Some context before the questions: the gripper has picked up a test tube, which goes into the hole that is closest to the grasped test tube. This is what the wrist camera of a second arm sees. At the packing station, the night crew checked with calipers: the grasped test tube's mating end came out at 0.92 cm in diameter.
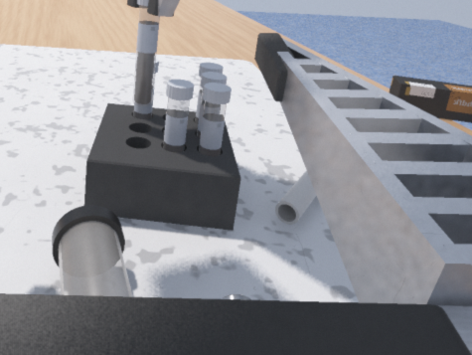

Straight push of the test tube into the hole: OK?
Yes. It's lined up and straight, so guide it straight in.
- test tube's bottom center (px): (142, 103)
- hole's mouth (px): (140, 127)
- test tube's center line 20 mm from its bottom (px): (145, 62)
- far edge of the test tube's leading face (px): (142, 99)
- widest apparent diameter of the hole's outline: 24 px
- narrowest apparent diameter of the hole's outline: 10 px
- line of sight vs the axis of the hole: 65.4°
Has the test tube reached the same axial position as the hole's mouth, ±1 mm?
no
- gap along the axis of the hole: 12.3 mm
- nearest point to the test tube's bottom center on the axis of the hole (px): (142, 103)
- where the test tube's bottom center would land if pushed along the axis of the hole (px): (140, 127)
